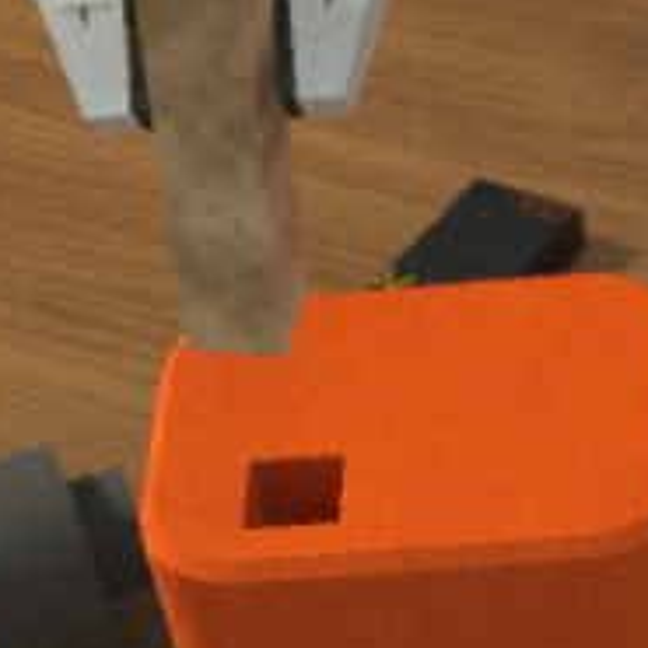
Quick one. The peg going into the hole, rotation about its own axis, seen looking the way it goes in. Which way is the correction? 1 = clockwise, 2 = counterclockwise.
2
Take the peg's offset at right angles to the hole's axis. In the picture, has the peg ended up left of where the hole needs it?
Yes
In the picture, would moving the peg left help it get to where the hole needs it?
No
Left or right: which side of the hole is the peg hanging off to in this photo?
left
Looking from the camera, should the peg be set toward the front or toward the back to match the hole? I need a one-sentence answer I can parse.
It should be set toward the back.
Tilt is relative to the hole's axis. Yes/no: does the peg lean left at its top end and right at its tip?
no
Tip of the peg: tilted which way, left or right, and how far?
5° to the left
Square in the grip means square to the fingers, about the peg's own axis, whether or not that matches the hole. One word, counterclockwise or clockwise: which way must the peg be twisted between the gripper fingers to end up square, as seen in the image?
counterclockwise
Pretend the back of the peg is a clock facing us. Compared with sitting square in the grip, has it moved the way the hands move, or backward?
It has moved the way the hands move, 8°.
